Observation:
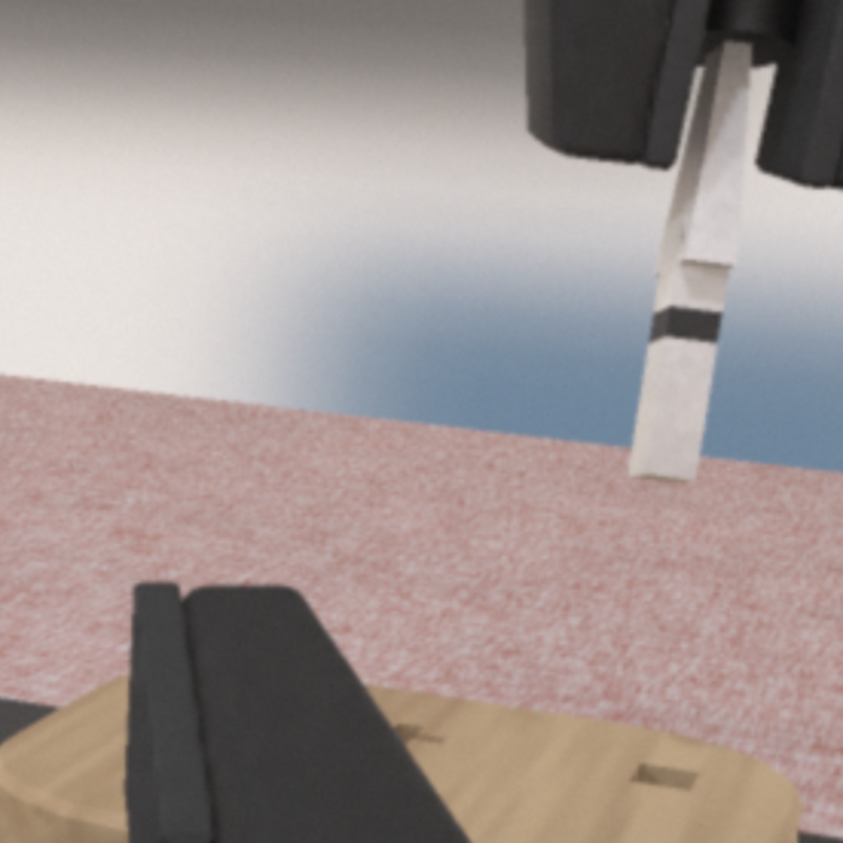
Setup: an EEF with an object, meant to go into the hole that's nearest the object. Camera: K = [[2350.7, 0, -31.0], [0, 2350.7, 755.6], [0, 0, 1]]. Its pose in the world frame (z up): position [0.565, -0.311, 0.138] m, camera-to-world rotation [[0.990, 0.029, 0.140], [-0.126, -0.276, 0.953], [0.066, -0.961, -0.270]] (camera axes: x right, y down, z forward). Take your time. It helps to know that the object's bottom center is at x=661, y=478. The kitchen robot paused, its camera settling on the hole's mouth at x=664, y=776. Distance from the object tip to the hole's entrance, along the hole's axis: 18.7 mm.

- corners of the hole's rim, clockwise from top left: x=640, y=763, x=699, y=772, x=690, y=791, x=629, y=781
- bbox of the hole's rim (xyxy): [629, 763, 699, 791]
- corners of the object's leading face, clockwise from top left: x=627, y=476, x=644, y=473, x=695, y=480, x=677, y=483
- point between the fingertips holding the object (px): x=715, y=170
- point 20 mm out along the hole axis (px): x=713, y=461
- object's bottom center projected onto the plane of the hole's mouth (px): x=617, y=772
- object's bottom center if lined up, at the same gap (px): x=709, y=482
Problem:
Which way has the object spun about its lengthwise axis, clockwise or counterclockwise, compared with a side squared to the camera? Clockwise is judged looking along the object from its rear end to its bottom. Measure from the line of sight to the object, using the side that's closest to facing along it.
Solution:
counterclockwise
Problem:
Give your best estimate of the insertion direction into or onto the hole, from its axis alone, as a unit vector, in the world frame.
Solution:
[0.00, 0.00, -1.00]
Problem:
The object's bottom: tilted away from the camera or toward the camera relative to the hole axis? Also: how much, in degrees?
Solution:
11.5 degrees toward
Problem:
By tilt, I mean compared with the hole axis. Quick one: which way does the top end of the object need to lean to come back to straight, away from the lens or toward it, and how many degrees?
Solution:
Toward the lens, 11.5°
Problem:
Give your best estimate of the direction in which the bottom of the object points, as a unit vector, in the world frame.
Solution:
[-0.09, -0.18, -0.98]
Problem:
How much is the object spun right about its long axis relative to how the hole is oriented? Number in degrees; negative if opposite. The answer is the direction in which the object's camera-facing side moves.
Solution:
18.7
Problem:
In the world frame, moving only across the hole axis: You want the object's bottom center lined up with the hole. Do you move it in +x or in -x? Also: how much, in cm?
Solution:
0.3 cm +x
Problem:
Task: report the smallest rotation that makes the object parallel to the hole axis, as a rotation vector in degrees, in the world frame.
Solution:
[10, -5, 0]
